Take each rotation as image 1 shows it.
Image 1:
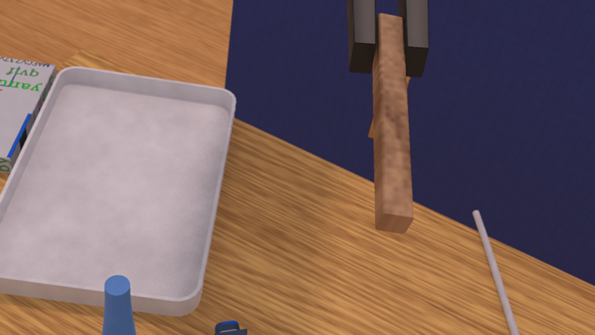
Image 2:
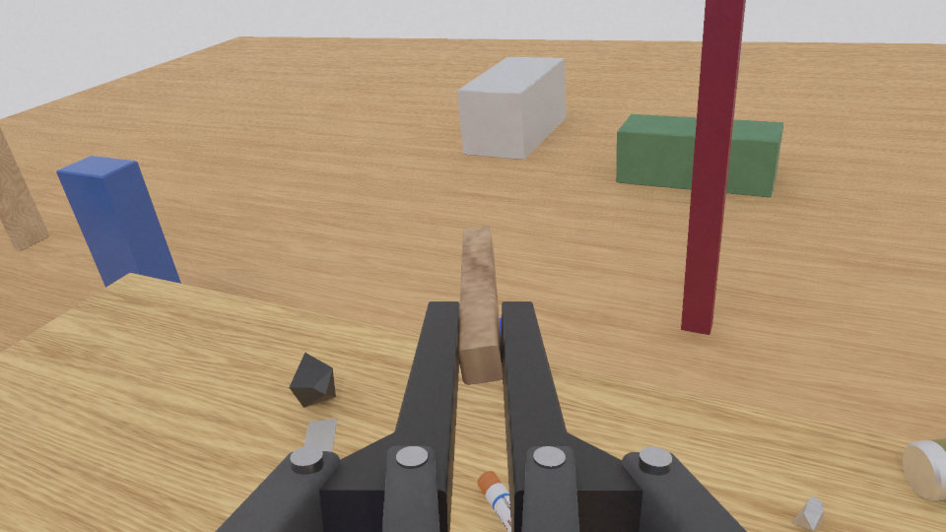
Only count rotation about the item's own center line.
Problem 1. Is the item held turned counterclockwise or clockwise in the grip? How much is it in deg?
Clockwise, 9°
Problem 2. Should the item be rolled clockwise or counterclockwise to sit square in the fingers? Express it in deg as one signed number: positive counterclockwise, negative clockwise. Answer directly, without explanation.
9
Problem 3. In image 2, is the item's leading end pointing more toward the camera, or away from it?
Away
